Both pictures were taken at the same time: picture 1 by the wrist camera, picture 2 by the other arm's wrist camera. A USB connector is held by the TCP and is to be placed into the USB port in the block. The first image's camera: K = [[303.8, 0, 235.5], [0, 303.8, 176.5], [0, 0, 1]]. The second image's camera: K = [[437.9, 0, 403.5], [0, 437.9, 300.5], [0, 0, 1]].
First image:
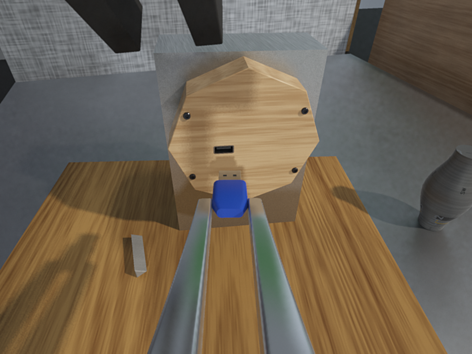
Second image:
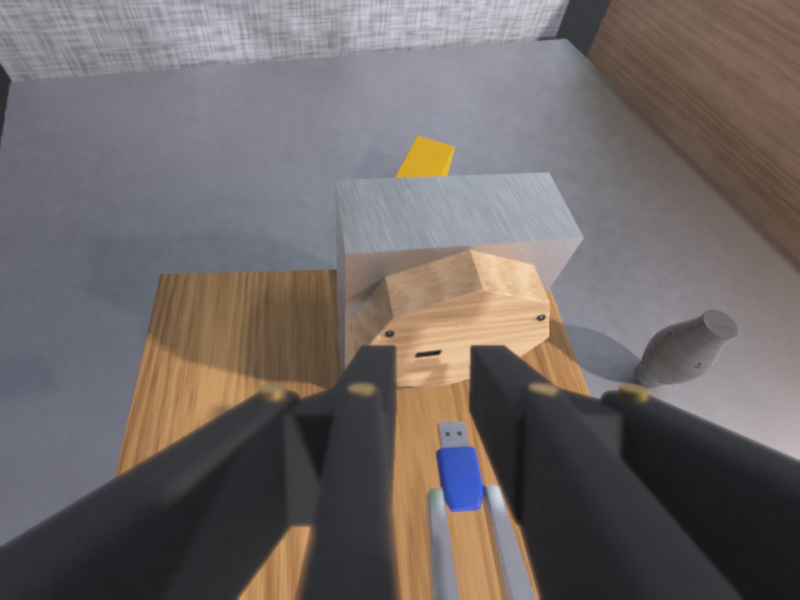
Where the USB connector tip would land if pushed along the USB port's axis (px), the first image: (223, 136)
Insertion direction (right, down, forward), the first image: [-0.12, -0.62, 0.78]
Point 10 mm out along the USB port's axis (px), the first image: (225, 158)
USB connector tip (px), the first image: (229, 173)
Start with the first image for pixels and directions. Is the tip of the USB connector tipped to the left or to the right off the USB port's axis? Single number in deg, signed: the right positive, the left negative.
5
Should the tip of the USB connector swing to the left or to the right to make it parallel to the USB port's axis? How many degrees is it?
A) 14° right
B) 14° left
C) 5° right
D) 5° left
D
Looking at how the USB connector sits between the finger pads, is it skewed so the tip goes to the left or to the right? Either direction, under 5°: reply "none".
none
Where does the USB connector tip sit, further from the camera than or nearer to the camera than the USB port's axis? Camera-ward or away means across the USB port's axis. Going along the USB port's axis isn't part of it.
Nearer
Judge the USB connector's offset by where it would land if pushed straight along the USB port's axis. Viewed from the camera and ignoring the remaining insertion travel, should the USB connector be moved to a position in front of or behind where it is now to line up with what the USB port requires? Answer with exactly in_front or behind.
behind
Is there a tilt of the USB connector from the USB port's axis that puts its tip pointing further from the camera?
Yes
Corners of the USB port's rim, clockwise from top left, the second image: (417, 352), (440, 350), (439, 354), (415, 357)
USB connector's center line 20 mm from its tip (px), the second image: (458, 468)
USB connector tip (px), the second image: (450, 423)
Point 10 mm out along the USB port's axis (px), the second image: (432, 371)
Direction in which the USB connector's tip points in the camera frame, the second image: [-0.10, -0.75, 0.65]
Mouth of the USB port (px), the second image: (428, 353)
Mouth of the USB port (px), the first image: (223, 149)
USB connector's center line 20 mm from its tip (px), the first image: (229, 193)
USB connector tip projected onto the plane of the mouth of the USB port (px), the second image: (431, 344)
